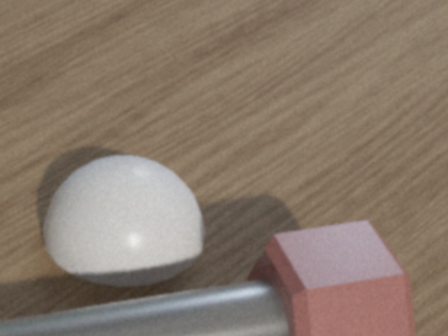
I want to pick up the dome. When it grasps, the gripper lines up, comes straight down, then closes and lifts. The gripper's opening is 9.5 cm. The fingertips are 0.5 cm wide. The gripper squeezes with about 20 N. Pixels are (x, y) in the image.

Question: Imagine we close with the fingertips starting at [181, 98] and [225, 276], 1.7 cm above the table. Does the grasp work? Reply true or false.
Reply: false
